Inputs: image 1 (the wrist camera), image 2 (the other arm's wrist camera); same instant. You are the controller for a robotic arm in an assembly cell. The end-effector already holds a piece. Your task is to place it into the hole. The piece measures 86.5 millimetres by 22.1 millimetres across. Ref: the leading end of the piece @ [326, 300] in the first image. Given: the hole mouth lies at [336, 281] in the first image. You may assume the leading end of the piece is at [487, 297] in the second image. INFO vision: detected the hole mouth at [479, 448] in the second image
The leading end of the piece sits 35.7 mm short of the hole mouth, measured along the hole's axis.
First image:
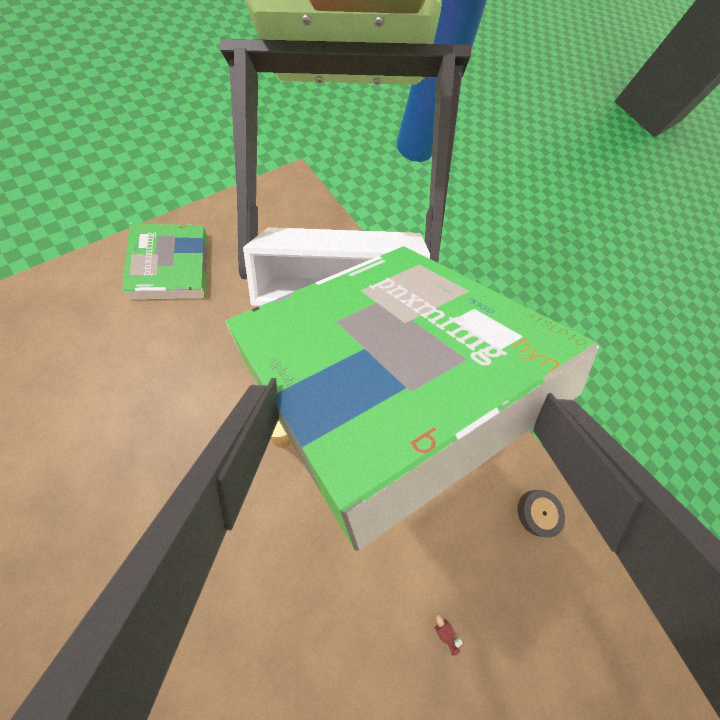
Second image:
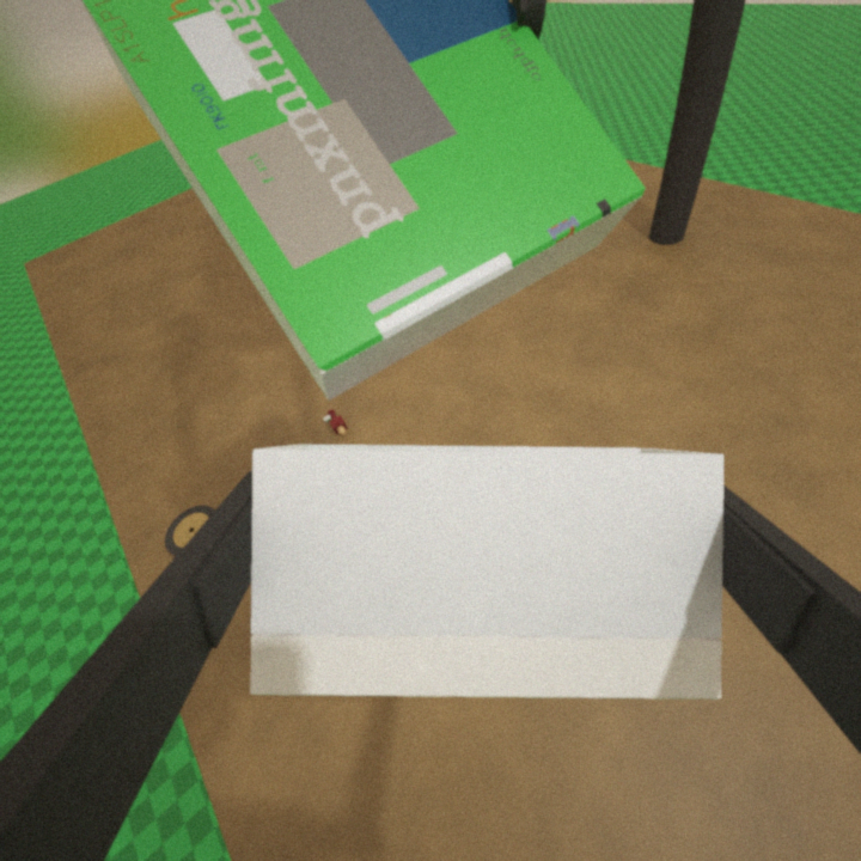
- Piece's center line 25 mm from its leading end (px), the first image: [354, 325]
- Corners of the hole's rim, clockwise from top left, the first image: [252, 256], [420, 262], [416, 304], [257, 298]
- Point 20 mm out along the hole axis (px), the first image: [332, 294]
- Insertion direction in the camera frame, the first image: [0.04, -0.52, 0.86]
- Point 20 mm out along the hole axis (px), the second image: [480, 365]
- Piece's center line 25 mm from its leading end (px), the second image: [429, 211]
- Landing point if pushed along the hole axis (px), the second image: [485, 449]
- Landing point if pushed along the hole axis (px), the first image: [334, 275]
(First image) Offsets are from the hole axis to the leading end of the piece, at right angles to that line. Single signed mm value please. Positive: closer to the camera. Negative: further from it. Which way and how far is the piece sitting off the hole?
2.6
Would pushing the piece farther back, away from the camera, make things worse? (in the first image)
No
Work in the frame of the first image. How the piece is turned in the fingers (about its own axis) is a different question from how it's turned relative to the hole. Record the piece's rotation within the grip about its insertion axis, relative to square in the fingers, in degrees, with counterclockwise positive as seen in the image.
+11°
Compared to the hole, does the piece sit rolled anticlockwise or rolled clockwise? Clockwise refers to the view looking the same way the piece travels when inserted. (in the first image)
Anticlockwise
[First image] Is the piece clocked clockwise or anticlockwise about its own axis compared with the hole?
Anticlockwise
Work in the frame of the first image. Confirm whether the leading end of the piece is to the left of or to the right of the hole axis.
Left
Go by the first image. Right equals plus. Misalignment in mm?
-1.9 mm
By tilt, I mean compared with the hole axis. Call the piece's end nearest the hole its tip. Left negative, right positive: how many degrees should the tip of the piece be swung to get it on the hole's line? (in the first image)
33°
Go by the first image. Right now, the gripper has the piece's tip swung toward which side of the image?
Left
